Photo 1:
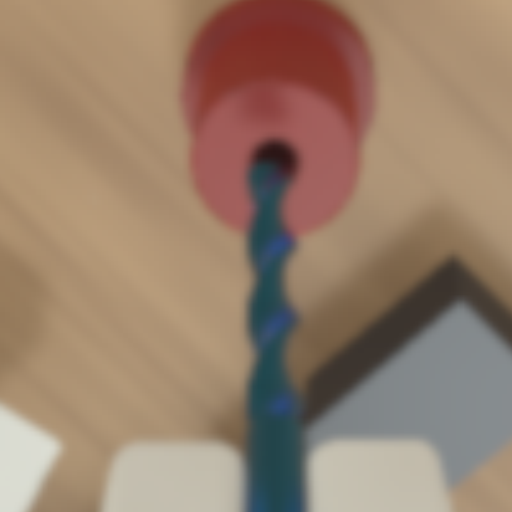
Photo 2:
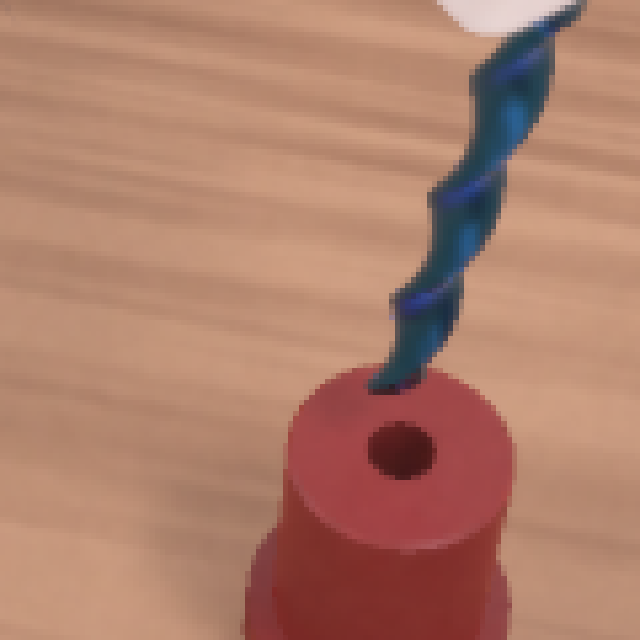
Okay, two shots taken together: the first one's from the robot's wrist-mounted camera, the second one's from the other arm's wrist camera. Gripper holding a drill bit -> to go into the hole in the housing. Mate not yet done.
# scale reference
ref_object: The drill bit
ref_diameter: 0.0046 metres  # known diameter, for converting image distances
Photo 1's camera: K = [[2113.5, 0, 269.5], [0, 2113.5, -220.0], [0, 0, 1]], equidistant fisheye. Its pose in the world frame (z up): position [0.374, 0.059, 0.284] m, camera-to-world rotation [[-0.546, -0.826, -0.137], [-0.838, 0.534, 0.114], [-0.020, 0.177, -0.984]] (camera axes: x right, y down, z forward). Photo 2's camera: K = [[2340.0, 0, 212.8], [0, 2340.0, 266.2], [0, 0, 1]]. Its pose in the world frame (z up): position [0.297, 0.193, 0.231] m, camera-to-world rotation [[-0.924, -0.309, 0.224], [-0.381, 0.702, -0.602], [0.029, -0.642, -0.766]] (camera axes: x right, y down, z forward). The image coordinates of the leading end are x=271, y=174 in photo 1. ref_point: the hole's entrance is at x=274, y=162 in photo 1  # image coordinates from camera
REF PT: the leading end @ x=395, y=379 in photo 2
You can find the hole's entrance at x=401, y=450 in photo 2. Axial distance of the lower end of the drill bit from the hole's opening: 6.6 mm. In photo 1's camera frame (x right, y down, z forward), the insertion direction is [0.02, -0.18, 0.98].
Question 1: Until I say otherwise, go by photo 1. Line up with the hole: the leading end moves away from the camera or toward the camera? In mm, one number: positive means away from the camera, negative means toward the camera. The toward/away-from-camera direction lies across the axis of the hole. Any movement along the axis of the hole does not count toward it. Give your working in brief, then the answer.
Photo 1: leading end at x=271, y=174, hole at x=274, y=162
Photo 2: leading end at x=395, y=379, hole at x=401, y=450
Let g be the gap along the axis, d the offset away from photo 1's camera, and s the offset to the right in photo 1
s ≈ -0.2 mm
In photo 1 it looks 1.1 mm out along the axis: 0.35 g + 0.94 d = 1.1
In photo 2 it looks 4.6 mm out along the axis: 0.59 g - 0.6 d + 0.54 s = 4.6
Solving: g = 6.7 mm, d = -1.3 mm
Answer: +1.3

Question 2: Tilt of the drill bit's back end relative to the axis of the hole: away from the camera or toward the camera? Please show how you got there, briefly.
Leading end at x=271, y=174
30 mm back along its center line: x=274, y=362
If it were straight, that would be at x=264, y=312
The difference has a component of 50.5 px away from the camera
At about 11.66 px/mm, that's 50.5 / 11.66 = 4.3 mm
Its back end leans asin(4.3 / 30) = 8° that way, so its leading end points toward the camera
Answer: Away

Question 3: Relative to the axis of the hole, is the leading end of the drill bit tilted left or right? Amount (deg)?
Left, 2 degrees
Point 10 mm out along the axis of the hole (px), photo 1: x=272, y=202
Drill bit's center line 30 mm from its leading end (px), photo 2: x=500, y=108
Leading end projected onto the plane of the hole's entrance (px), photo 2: x=387, y=437
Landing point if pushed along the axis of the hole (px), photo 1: x=273, y=148

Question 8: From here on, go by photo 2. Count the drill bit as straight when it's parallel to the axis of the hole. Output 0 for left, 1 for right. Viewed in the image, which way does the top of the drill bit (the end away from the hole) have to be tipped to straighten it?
0

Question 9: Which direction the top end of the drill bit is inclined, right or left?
It is inclined to the right.
